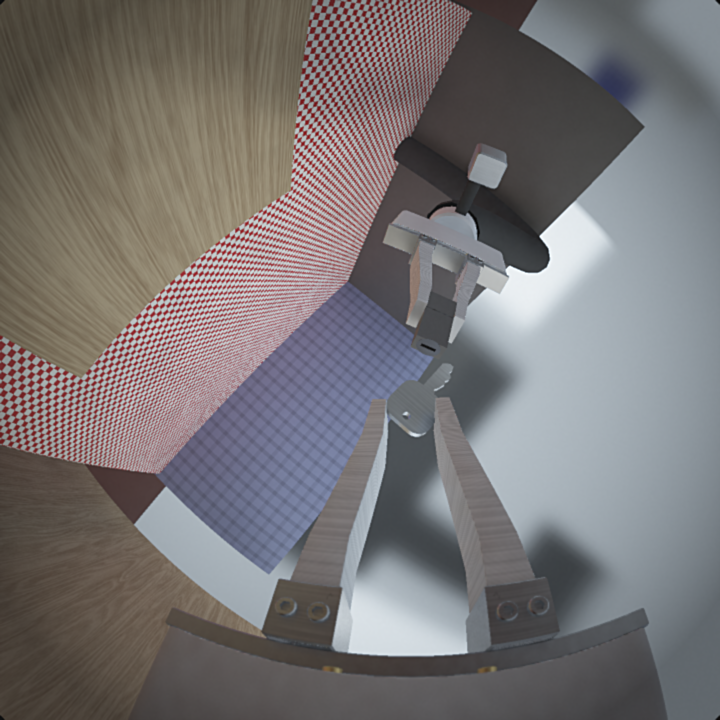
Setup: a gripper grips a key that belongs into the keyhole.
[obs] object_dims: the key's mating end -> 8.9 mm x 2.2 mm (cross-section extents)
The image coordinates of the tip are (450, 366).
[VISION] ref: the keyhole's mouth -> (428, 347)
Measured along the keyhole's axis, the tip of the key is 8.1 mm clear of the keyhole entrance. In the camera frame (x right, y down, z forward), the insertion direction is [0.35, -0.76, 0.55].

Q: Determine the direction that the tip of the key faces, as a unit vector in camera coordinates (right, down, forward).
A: [0.66, -0.55, 0.50]
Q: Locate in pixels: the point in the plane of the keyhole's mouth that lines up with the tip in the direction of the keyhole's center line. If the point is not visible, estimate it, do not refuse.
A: (453, 355)
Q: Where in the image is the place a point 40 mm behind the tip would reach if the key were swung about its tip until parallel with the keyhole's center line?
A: (435, 427)
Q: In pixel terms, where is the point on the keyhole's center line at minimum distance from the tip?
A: (425, 358)
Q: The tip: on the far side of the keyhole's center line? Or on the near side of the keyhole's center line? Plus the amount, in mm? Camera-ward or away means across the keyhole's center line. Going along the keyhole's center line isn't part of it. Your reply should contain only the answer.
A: Far side, 1.3 mm
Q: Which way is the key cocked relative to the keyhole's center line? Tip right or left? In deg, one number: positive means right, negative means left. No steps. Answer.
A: 21
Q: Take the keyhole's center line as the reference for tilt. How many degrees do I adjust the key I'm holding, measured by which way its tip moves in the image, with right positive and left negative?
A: -21°
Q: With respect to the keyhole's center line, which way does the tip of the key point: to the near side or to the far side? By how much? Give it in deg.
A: Far side, 6 degrees
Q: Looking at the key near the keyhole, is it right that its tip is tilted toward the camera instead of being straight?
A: No
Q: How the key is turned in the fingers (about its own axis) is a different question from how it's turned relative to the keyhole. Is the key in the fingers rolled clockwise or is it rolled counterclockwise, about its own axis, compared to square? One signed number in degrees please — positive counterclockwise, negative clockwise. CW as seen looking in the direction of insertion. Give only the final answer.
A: -21
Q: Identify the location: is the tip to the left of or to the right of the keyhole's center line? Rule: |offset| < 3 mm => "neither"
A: Right
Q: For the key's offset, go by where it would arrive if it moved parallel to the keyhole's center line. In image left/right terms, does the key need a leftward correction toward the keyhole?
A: Yes
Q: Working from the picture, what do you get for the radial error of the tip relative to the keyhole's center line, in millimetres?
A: 15.6 mm
